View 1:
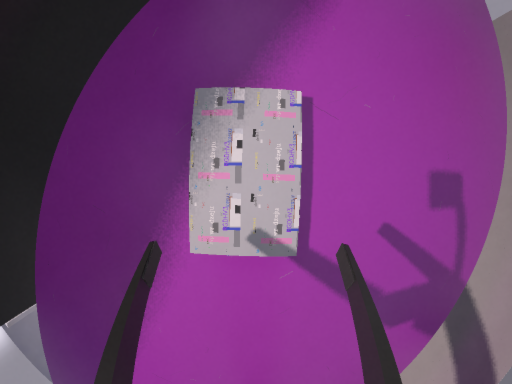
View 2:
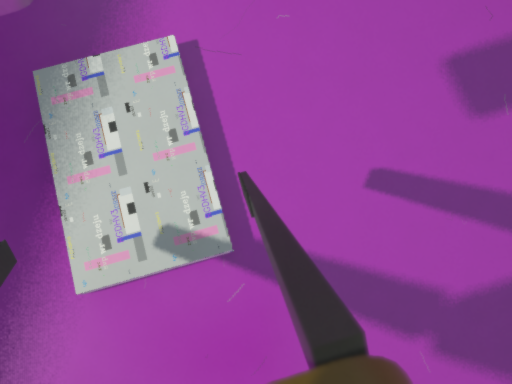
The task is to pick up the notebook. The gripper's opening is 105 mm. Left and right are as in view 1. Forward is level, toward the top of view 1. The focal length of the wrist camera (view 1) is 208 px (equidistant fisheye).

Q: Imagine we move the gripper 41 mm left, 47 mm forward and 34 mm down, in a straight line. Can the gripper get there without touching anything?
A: Yes.
